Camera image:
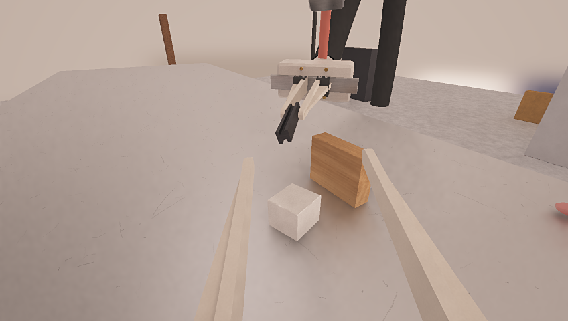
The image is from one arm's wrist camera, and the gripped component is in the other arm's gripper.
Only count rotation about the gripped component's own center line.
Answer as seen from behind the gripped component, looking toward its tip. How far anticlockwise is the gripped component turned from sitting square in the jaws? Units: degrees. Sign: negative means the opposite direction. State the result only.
-17
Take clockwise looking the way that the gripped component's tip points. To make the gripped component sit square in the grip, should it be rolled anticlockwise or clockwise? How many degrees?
anticlockwise, 17°
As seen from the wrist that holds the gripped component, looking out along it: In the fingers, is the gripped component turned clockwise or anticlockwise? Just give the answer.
clockwise
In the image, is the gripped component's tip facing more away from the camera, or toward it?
toward
